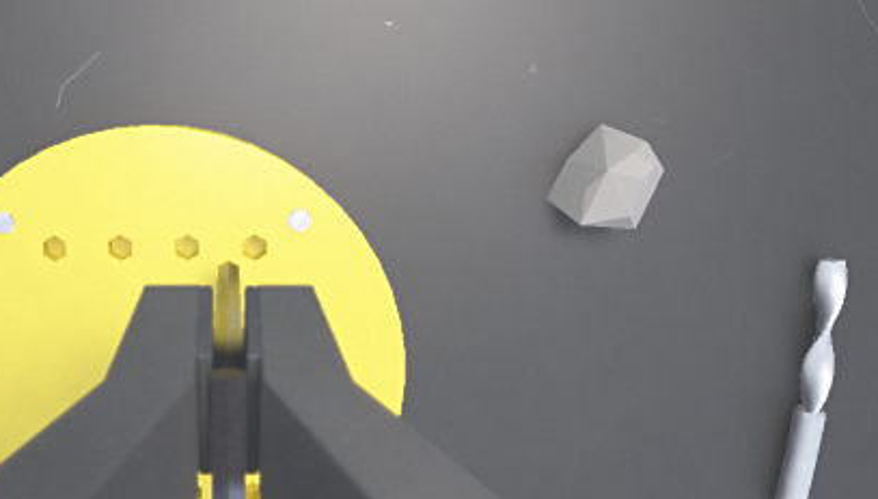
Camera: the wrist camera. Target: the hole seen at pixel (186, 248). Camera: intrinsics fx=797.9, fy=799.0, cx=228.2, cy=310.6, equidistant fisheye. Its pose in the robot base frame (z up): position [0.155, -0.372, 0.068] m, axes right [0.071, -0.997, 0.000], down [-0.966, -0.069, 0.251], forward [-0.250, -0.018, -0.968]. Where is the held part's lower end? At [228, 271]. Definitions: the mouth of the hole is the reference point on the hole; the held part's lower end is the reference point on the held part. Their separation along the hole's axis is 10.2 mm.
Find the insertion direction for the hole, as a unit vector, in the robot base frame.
[0.00, 0.00, -1.00]

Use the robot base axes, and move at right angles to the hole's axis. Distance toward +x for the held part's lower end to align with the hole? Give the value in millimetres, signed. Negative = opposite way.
2.2

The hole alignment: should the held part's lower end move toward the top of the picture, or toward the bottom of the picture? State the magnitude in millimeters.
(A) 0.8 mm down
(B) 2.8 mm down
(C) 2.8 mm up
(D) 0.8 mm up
C

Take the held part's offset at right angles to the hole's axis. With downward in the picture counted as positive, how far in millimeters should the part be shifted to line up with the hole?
-2.8 mm

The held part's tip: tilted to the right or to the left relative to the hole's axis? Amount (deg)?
0 degrees

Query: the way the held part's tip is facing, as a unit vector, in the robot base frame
[0.00, 0.00, -1.00]

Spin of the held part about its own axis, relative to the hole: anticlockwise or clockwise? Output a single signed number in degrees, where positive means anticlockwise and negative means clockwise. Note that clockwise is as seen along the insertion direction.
0

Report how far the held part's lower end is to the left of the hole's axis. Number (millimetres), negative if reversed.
-8.5

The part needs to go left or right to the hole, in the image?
Left

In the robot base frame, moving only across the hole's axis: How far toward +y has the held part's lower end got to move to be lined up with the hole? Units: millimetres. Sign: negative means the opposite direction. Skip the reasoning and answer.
8.7

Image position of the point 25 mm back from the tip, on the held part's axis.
[228, 302]

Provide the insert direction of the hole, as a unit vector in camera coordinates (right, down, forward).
[0.00, -0.25, 0.97]

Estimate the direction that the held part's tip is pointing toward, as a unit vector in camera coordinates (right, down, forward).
[0.00, -0.25, 0.97]

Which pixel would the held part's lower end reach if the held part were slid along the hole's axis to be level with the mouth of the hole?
[228, 261]

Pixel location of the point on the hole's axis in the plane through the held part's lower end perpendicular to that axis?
[184, 257]
